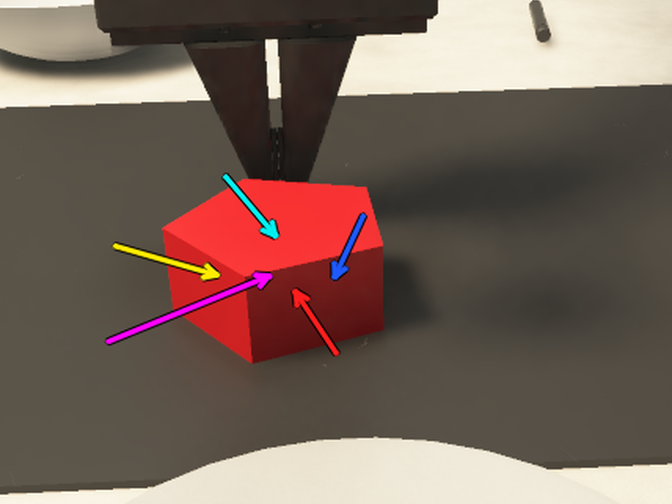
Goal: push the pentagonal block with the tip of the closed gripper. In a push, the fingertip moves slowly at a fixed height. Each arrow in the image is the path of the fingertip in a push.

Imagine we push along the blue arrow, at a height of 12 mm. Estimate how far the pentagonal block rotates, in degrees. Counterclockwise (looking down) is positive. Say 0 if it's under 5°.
-27
